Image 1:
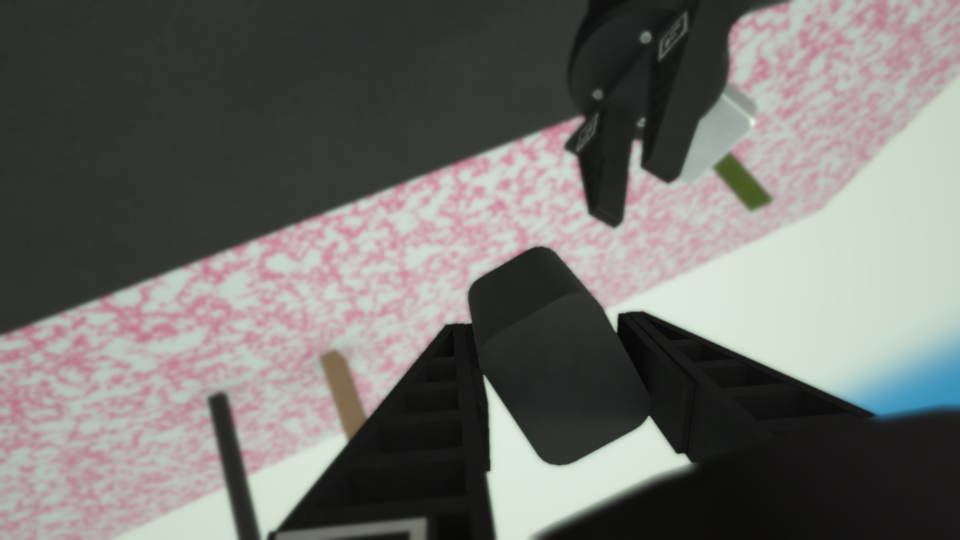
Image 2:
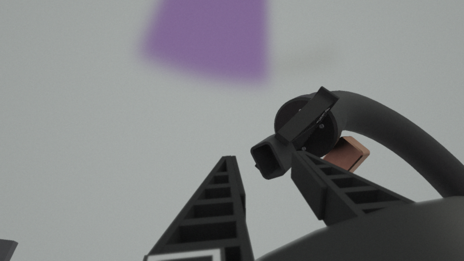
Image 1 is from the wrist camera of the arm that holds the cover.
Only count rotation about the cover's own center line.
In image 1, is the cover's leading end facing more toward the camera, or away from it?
Away
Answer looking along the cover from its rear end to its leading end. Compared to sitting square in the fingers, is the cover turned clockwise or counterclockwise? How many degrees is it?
Counterclockwise, 28.1°
